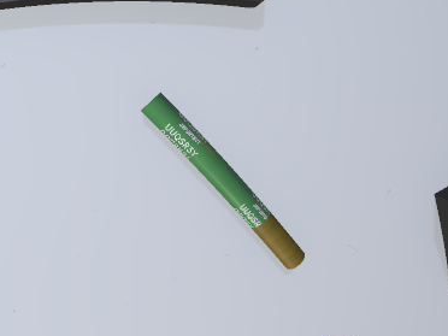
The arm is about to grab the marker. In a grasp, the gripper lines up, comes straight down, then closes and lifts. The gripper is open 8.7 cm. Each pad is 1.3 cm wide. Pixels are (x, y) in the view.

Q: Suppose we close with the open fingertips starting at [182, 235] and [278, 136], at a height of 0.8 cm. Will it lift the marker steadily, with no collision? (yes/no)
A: yes
